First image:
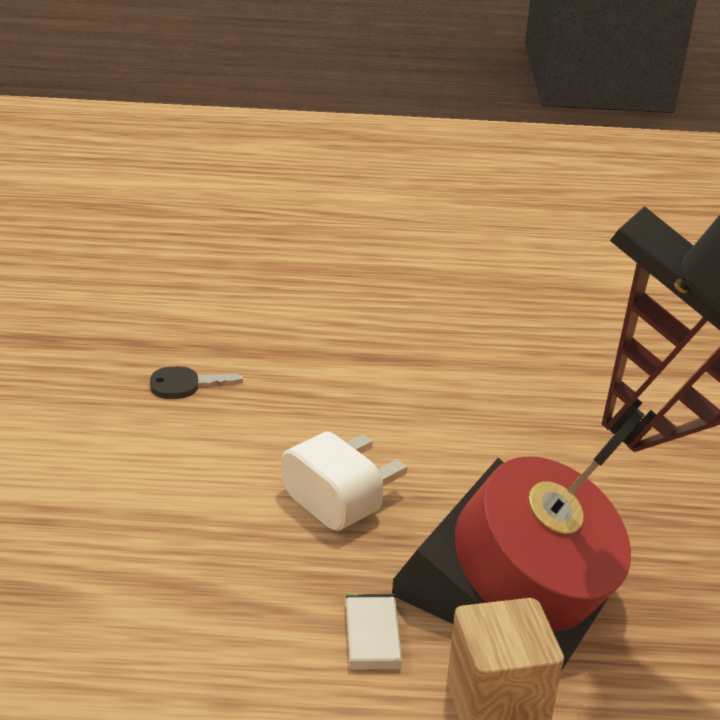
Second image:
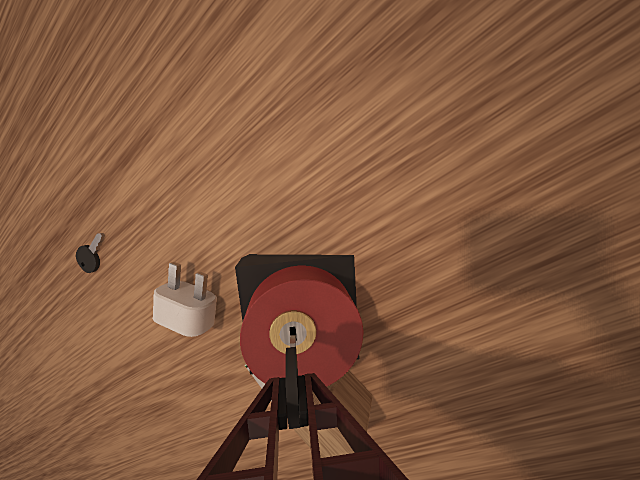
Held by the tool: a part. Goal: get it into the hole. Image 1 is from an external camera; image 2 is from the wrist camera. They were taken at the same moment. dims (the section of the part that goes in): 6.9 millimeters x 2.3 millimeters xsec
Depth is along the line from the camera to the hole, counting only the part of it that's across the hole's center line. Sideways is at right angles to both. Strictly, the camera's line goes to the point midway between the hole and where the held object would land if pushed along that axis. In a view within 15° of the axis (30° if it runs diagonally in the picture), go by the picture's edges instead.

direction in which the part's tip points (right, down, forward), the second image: [-0.10, -0.13, 0.99]
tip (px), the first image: (570, 491)
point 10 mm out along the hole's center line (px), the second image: (293, 345)
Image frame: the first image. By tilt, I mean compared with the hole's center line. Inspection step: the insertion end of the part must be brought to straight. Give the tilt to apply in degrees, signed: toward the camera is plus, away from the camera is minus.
-3°
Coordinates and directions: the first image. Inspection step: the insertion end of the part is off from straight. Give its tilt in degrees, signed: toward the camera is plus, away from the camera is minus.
3°
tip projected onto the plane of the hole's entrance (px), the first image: (560, 502)
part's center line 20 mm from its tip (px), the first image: (600, 458)
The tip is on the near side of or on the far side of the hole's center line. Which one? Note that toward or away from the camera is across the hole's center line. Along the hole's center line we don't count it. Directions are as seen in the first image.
far side
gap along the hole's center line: 8 mm
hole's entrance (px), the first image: (557, 506)
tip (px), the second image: (293, 337)
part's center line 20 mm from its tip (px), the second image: (293, 363)
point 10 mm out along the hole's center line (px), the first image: (571, 491)
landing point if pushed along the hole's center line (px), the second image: (292, 329)
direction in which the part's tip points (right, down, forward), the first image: [-0.41, 0.66, 0.63]
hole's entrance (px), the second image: (293, 333)
